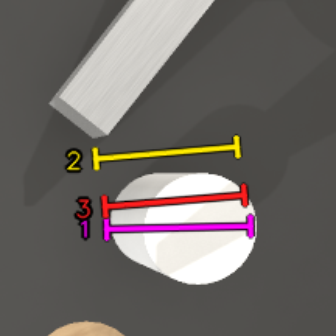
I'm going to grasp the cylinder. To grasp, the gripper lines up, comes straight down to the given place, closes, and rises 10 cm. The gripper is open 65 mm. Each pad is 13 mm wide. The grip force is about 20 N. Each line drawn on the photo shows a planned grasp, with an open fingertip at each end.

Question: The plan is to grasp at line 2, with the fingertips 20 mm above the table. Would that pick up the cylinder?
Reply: No
